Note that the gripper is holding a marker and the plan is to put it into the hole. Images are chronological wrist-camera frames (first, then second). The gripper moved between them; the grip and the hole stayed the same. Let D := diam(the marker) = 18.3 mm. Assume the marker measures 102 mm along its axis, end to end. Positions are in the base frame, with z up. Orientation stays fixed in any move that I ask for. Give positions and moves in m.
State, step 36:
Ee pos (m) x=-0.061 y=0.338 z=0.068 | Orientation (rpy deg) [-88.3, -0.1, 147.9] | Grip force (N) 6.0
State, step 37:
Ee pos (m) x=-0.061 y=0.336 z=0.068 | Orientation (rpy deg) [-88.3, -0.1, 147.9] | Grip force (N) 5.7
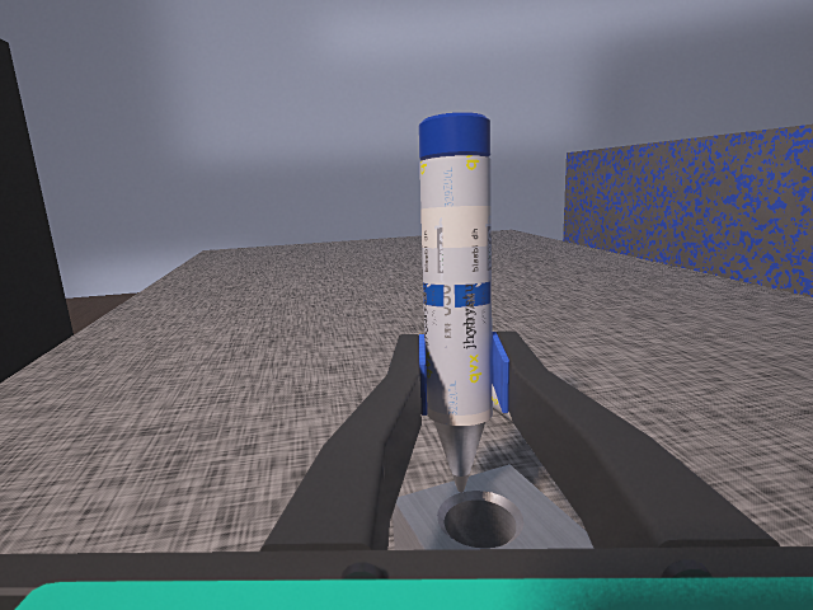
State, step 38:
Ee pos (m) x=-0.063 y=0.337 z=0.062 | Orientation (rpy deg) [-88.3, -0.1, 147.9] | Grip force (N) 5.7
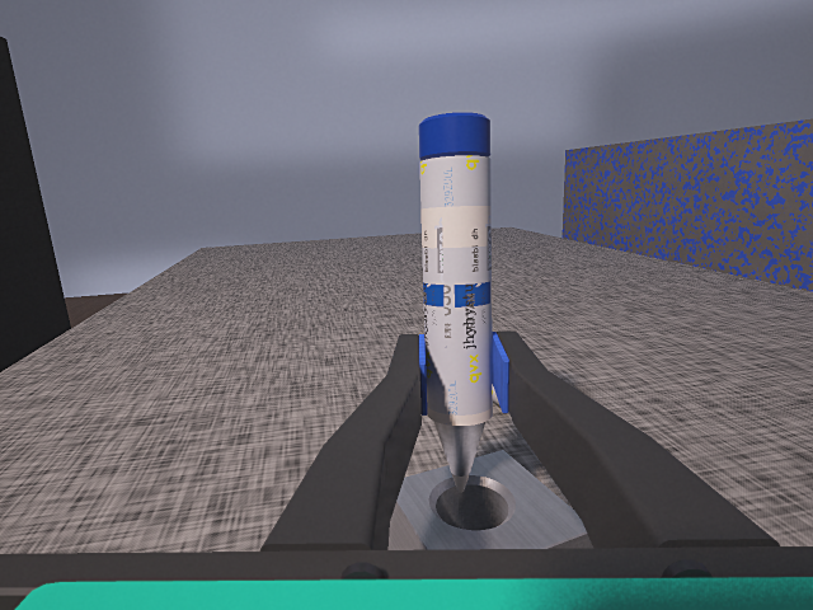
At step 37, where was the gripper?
x=-0.061 y=0.336 z=0.068
